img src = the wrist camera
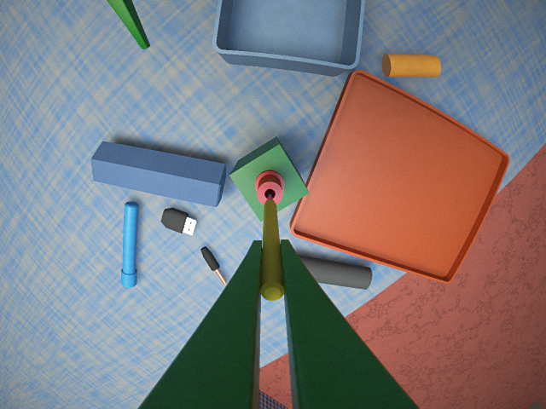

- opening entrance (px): (270, 194)
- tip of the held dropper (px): (269, 195)
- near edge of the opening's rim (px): (269, 188)
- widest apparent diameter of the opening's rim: 11 px
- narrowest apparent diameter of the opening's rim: 10 px
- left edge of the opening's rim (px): (264, 194)
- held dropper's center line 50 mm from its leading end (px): (270, 230)
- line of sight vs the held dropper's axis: 16°
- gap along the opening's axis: 2 mm
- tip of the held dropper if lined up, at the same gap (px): (270, 195)
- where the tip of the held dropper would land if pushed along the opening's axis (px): (269, 194)
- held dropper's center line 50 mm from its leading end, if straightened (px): (270, 230)
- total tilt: 0°
